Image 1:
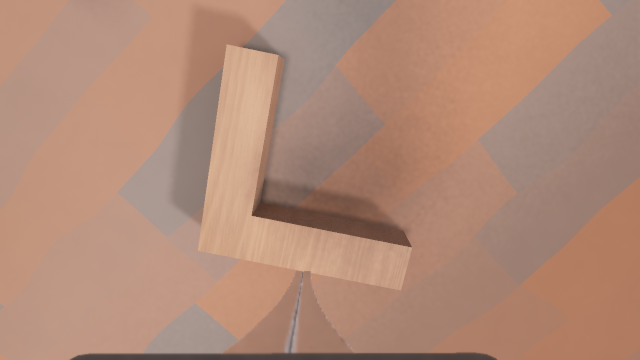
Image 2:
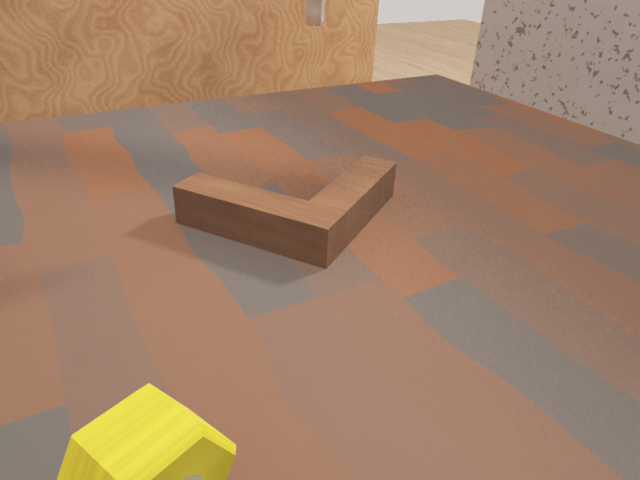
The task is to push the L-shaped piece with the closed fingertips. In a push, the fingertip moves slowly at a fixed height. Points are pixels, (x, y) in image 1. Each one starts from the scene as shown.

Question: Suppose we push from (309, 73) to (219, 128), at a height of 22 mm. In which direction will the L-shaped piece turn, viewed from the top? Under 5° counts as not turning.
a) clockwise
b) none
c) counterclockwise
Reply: c

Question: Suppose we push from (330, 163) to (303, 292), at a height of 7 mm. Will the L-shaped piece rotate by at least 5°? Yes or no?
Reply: Yes

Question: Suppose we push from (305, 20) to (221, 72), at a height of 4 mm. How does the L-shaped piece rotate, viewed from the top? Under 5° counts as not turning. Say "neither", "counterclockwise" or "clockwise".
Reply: counterclockwise

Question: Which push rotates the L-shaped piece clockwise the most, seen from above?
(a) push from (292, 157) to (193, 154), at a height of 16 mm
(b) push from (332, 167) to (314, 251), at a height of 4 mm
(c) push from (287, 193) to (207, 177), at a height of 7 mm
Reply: (b)

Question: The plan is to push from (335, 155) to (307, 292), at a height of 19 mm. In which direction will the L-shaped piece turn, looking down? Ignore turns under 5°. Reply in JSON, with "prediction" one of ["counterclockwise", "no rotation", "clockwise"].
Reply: {"prediction": "clockwise"}

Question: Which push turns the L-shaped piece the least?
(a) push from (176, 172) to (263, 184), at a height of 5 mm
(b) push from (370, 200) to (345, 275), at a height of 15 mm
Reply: (a)

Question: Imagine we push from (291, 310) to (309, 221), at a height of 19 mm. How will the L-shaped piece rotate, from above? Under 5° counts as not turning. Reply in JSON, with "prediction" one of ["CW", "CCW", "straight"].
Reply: {"prediction": "CCW"}

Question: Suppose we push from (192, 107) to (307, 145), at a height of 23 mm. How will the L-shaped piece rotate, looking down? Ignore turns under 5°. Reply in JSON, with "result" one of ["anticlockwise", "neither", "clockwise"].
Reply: {"result": "clockwise"}

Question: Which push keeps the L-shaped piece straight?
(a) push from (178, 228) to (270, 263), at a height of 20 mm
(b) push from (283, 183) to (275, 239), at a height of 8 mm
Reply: (b)
